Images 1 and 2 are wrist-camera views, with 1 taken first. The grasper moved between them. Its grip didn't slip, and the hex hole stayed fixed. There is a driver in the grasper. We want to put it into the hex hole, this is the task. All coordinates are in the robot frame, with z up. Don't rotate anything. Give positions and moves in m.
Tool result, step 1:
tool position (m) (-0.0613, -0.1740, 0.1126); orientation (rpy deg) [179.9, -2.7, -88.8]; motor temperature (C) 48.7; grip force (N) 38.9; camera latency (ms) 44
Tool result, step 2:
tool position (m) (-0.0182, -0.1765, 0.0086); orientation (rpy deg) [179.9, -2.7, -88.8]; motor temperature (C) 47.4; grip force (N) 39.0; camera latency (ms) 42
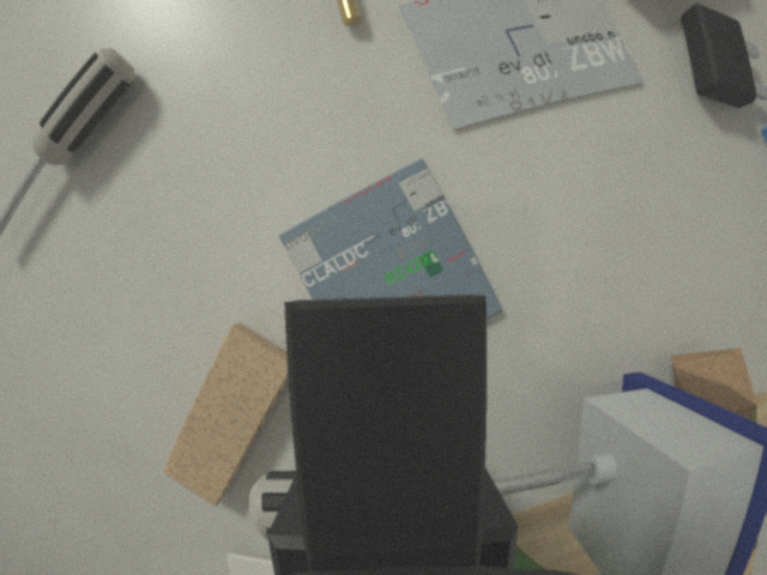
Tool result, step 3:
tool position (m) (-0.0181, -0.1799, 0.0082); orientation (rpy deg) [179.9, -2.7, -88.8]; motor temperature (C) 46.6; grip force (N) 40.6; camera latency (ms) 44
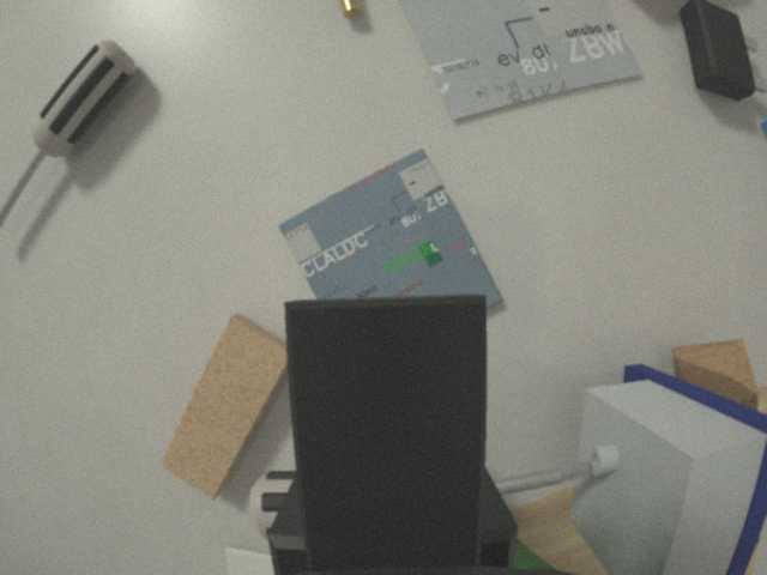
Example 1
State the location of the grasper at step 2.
(-0.0182, -0.1765, 0.0086)

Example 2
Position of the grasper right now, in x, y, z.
(-0.0181, -0.1799, 0.0082)

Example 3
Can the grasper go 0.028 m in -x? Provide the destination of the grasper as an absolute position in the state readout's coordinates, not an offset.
(-0.0461, -0.1799, 0.0082)
